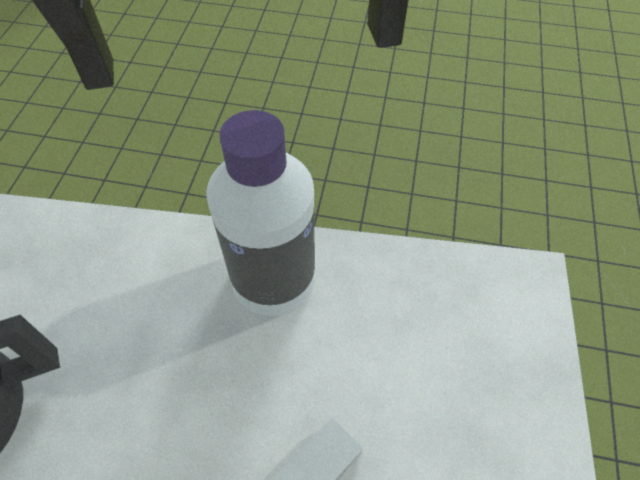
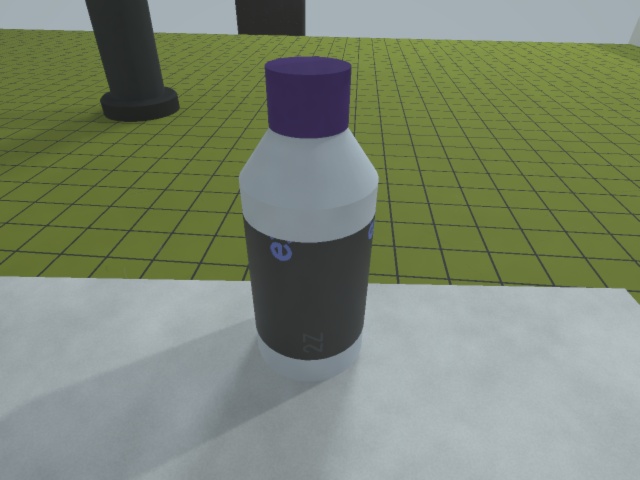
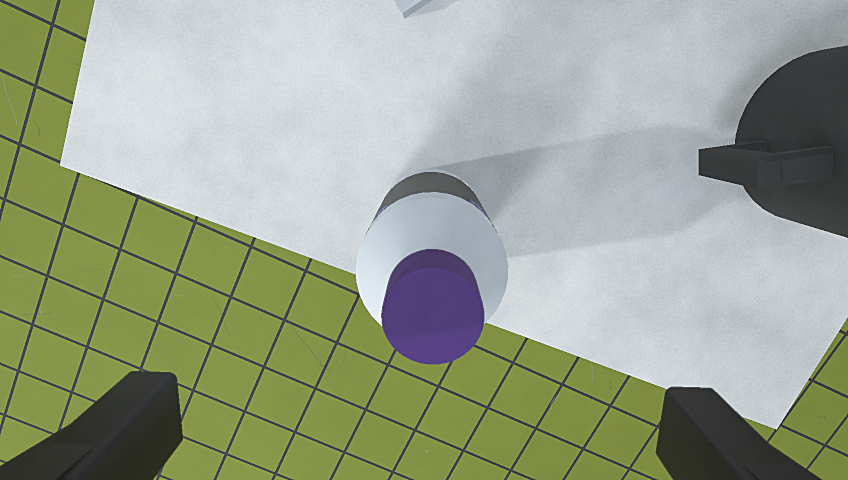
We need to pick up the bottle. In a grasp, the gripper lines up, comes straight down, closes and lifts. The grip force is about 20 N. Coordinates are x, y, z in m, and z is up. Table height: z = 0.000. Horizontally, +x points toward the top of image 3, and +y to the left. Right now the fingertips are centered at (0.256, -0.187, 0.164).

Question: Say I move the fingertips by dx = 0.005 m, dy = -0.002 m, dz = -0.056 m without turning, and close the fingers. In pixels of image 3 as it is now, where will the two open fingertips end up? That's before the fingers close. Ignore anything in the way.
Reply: (270, 292) and (588, 301)

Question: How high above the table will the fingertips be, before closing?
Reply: 0.108 m

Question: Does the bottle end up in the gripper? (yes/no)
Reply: yes

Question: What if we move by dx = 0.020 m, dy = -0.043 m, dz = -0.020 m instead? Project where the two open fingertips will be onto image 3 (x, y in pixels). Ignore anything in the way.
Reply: (391, 282) and (812, 294)
